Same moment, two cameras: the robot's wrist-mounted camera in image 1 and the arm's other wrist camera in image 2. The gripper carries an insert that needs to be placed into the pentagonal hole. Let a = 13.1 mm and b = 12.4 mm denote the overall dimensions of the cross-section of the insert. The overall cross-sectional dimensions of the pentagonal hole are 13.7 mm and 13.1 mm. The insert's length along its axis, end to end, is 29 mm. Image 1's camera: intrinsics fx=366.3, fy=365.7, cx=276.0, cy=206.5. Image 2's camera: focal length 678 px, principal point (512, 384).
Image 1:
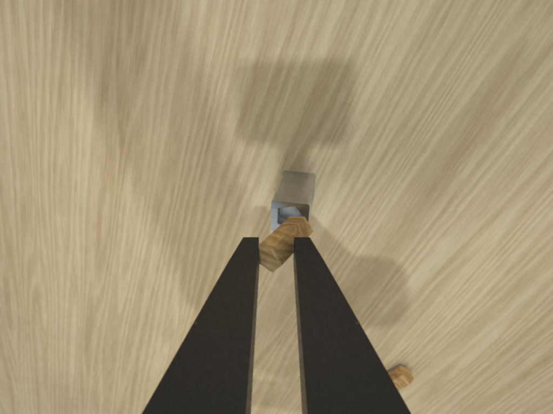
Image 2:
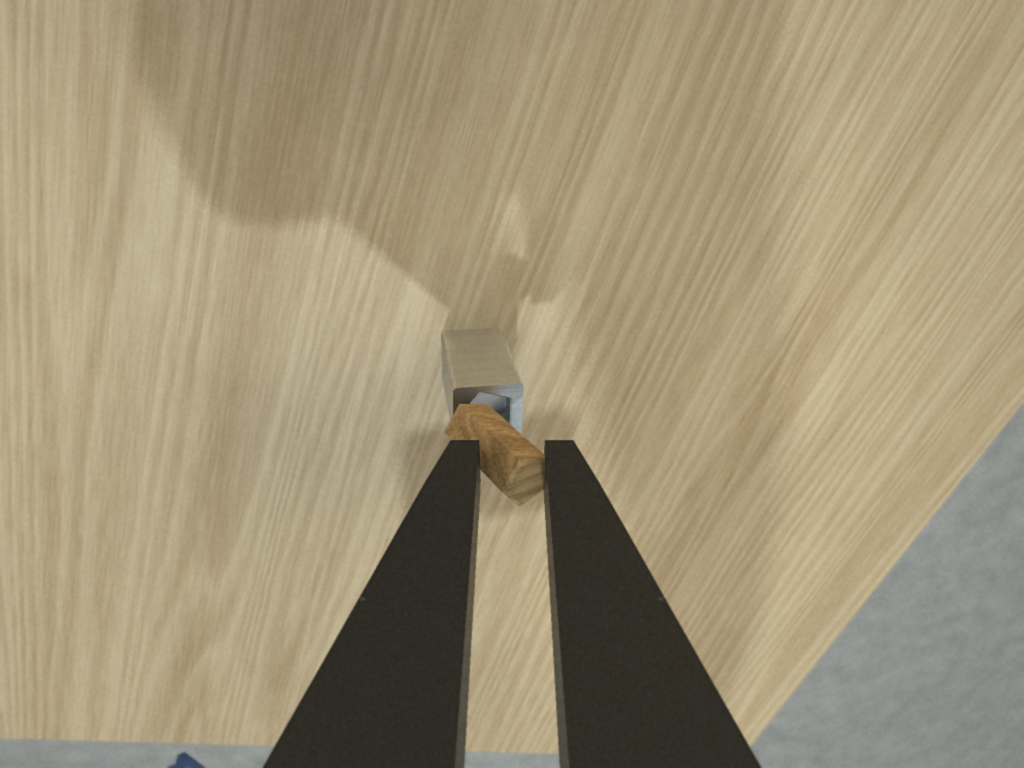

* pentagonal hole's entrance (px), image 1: (289, 218)
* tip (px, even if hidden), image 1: (301, 226)
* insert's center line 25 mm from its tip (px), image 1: (271, 255)
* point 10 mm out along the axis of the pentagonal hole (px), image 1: (286, 229)
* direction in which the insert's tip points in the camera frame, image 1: [0.53, -0.45, 0.72]
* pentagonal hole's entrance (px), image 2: (488, 414)
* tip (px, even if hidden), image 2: (466, 422)
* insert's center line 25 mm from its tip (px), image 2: (520, 473)
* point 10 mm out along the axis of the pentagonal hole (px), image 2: (494, 436)
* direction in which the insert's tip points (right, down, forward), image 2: [-0.53, -0.43, 0.73]
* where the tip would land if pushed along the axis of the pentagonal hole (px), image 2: (464, 413)
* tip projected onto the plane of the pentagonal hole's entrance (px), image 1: (302, 221)
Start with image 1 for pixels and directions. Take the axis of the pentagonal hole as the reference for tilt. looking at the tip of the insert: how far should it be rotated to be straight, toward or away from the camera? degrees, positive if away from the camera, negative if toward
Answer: +5°
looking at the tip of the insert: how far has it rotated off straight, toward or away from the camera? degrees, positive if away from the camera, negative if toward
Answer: -5°
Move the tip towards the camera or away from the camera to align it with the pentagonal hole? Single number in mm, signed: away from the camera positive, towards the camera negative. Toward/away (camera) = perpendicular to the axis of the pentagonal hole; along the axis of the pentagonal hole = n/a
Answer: 0
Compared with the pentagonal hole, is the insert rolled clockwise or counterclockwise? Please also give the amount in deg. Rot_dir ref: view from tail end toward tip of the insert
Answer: counterclockwise, 2 degrees
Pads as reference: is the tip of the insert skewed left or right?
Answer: right
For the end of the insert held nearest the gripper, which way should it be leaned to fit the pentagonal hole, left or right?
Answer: right
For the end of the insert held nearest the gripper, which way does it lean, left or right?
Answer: left
